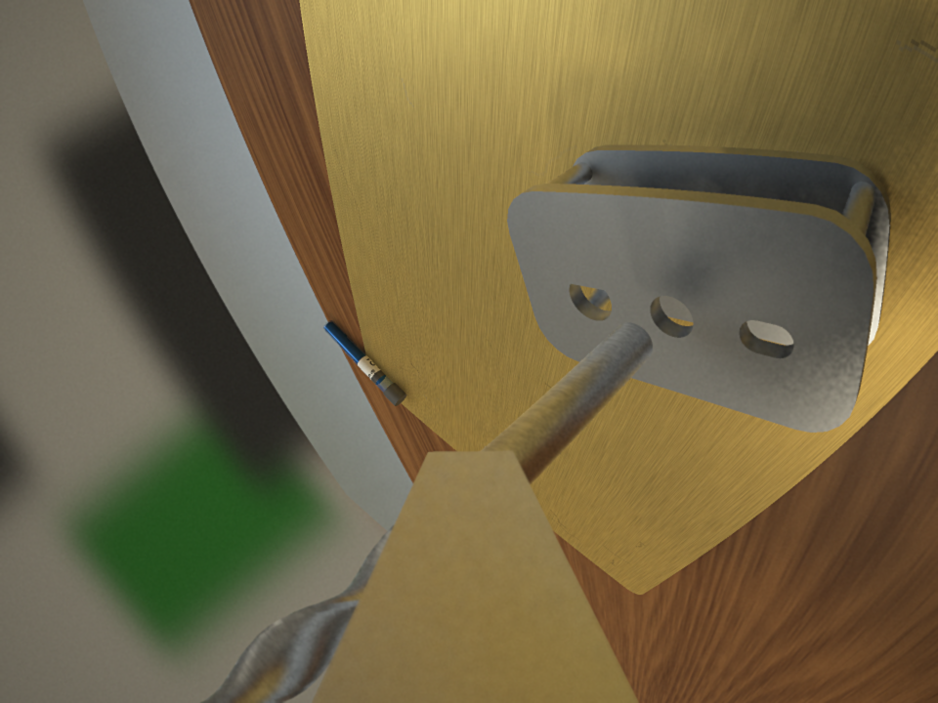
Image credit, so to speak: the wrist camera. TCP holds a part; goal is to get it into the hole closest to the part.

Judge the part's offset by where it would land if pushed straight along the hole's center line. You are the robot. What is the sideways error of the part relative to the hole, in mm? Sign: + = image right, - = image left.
-2.4 mm

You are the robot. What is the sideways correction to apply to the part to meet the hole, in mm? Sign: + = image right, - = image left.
+2.4 mm

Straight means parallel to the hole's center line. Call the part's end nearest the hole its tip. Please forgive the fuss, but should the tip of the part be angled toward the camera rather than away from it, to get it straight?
Yes

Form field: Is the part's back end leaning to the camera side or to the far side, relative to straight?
The back end leans 10° to the camera side.

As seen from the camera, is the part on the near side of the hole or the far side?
far
